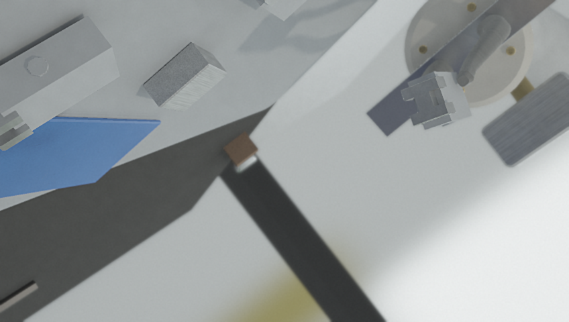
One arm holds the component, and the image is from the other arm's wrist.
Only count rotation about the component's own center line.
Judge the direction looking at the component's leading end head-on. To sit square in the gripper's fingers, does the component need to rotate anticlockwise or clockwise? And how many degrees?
18° anticlockwise

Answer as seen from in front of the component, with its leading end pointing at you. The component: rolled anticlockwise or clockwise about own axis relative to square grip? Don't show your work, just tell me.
Clockwise

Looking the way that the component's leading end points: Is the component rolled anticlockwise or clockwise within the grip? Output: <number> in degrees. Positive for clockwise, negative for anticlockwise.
-18
